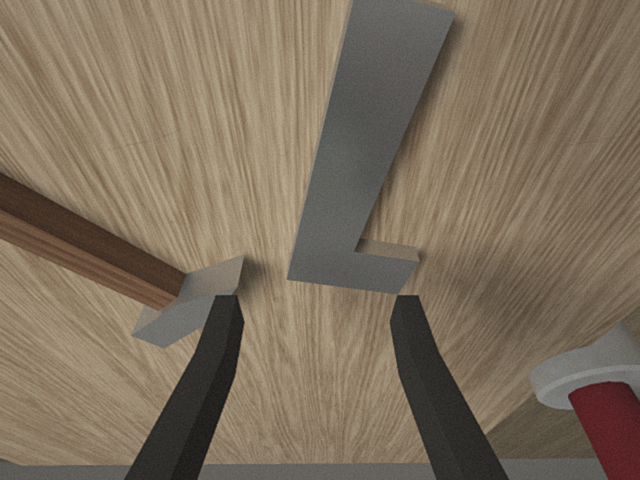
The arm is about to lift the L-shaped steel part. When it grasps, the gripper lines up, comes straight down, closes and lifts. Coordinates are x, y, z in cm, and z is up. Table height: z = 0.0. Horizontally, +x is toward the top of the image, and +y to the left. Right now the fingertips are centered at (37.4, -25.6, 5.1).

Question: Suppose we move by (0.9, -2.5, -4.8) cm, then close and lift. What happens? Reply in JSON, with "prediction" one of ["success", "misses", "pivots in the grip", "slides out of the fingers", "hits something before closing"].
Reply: {"prediction": "hits something before closing"}

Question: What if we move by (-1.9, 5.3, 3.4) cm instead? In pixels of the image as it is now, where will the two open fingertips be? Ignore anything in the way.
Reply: (89, 417) and (254, 417)

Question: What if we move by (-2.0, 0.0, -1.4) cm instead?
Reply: (253, 307) and (381, 307)
